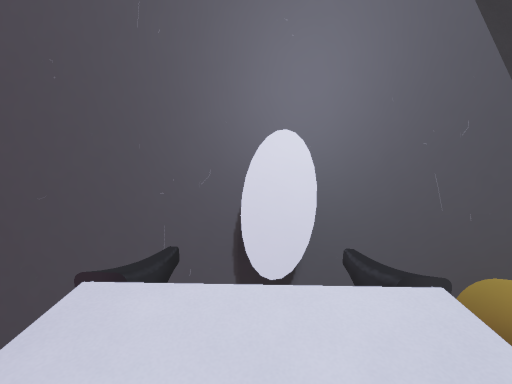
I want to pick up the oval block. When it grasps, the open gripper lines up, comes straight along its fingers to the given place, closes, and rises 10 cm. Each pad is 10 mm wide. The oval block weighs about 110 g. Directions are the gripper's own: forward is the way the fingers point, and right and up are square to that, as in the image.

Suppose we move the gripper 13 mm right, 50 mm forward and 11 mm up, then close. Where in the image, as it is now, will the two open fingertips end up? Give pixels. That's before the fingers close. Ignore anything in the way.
(216, 209) and (340, 211)

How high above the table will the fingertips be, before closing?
10 mm

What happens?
It's held firmly, and lifts cleanly.
